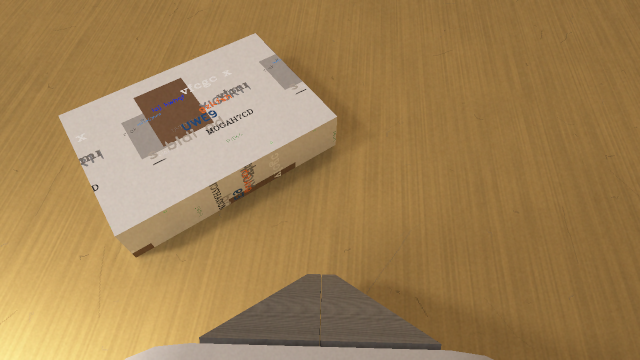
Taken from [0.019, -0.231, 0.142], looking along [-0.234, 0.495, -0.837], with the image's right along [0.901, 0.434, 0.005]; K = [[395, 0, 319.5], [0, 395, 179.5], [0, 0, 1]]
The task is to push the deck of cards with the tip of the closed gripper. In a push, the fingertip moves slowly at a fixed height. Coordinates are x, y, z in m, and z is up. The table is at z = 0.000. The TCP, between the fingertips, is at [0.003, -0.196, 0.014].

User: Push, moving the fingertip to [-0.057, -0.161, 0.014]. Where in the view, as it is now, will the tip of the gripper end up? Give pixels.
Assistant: [224, 153]

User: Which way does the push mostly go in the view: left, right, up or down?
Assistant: up

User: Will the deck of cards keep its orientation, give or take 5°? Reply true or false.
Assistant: true
